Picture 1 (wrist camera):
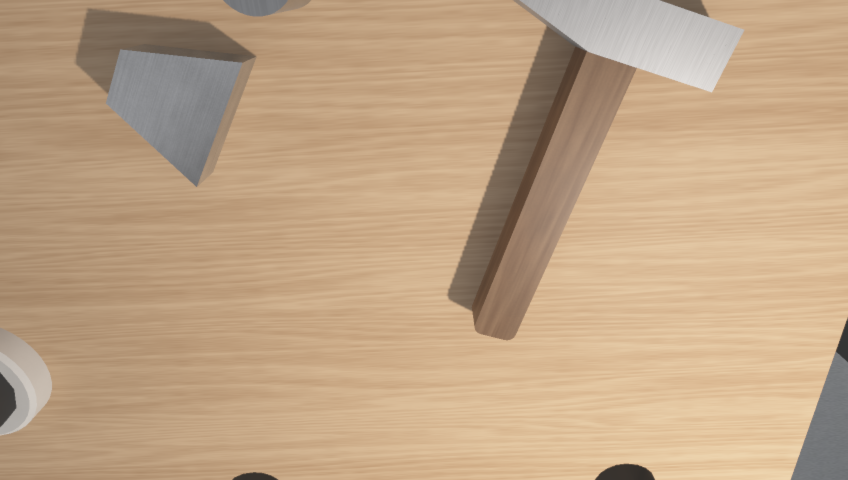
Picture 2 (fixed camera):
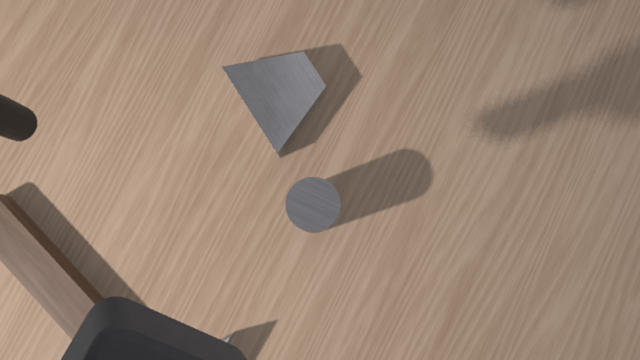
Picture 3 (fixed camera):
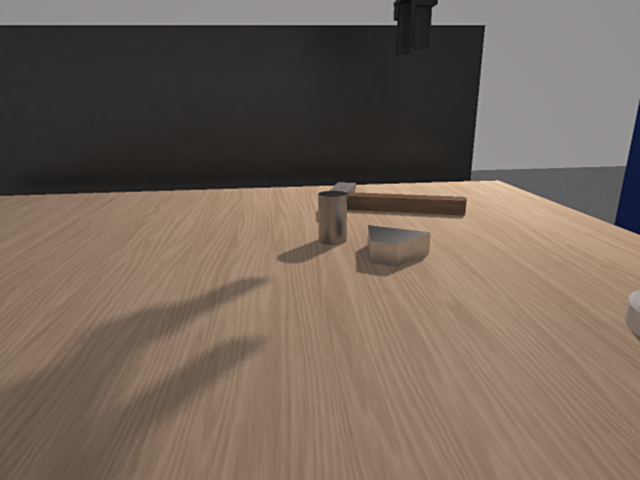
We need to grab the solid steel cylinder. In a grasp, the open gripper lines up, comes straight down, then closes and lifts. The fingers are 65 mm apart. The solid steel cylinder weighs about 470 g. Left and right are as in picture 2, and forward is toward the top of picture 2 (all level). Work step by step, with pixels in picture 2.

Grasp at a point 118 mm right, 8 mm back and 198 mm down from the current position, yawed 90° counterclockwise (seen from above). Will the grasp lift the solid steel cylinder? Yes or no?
Open fingertips: (256, 214) and (338, 257)
Their height above the table: 27 mm
Way in: clear.
The fingers overlap it by 33 mm from their tips.
They only catch its edge, so the first finger pushes it aside.
Answer: No
